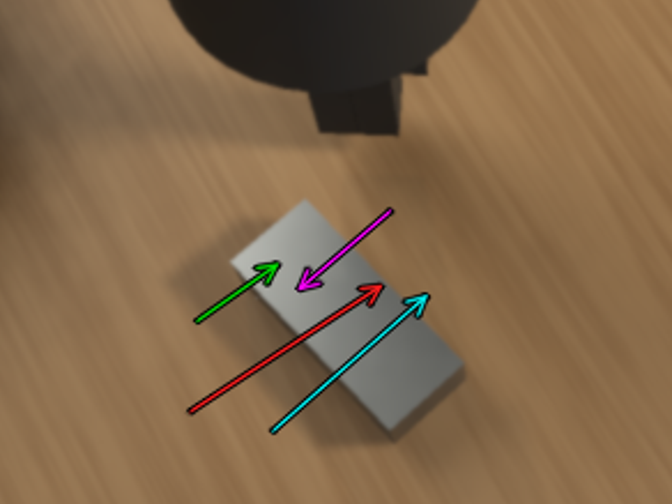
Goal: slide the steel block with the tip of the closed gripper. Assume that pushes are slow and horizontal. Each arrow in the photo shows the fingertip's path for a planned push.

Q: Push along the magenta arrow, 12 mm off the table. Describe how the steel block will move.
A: It slides, and turns counterclockwise by about 45° (seen from above).
